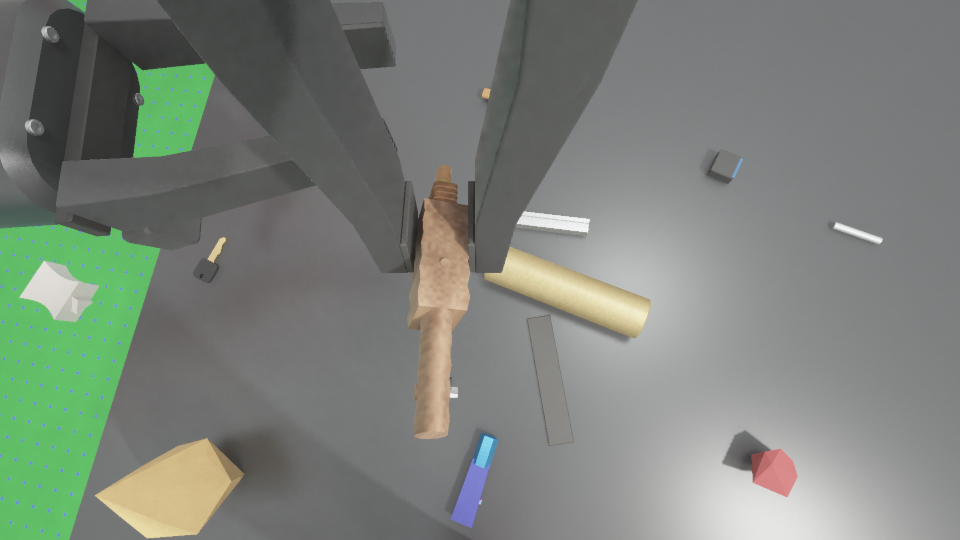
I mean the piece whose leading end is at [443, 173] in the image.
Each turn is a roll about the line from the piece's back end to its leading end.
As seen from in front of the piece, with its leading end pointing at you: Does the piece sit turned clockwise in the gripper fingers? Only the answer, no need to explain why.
No
